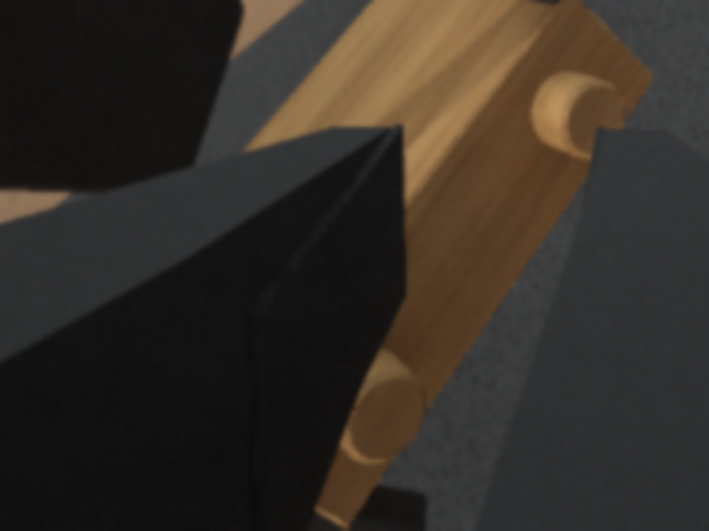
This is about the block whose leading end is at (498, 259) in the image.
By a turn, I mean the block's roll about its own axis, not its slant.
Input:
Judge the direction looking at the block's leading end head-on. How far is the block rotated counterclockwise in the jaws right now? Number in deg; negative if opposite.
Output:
-27

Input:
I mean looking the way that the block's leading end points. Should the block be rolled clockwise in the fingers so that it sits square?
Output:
Yes
